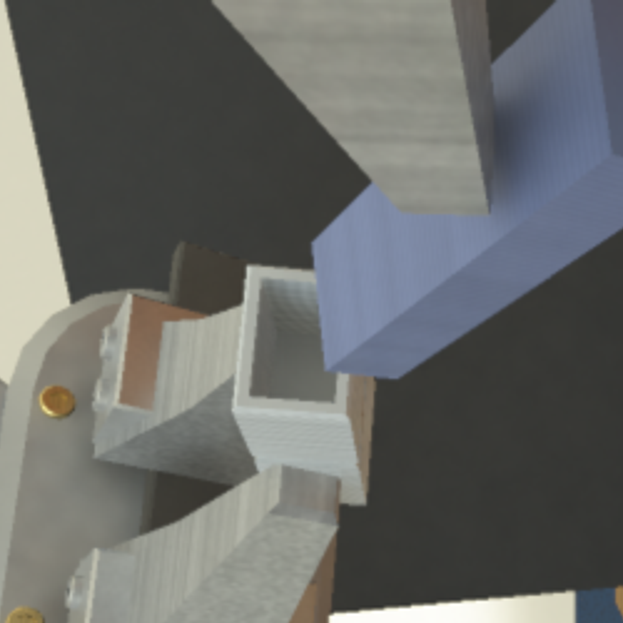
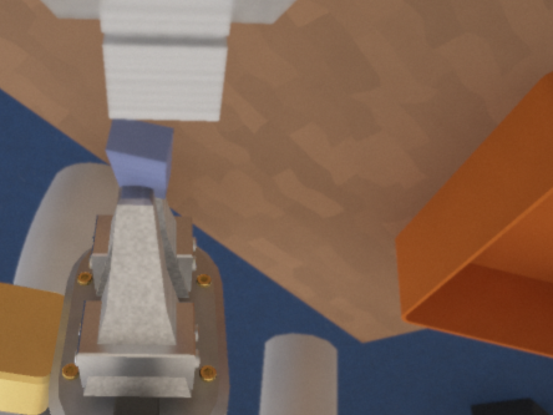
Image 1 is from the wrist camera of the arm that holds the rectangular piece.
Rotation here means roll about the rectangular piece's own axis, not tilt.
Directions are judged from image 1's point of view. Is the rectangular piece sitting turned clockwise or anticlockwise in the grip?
Anticlockwise
